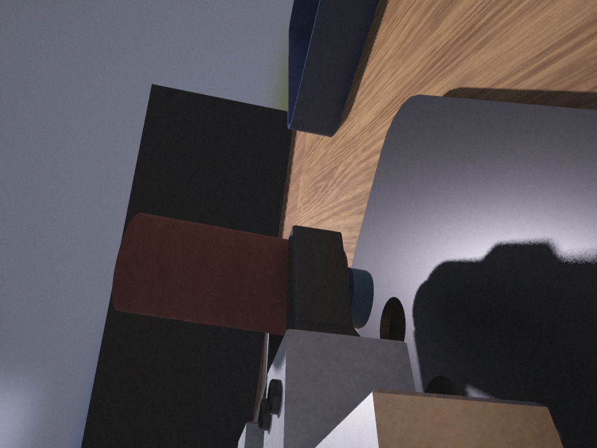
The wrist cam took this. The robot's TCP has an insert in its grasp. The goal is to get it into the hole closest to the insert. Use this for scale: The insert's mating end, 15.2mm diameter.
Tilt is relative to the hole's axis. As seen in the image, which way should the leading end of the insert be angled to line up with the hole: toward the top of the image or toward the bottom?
top
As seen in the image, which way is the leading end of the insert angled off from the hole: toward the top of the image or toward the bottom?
bottom
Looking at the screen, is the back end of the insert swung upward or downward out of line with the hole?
upward
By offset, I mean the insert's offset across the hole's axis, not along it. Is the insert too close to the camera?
Yes.
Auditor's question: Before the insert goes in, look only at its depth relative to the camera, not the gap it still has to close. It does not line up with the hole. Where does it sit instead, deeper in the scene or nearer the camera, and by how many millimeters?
Nearer the camera, 7.1 mm
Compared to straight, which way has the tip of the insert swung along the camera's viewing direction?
Toward the camera
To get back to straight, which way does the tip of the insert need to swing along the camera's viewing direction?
Away from the camera
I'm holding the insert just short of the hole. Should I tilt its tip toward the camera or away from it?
Away from the camera.
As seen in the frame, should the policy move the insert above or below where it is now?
Below
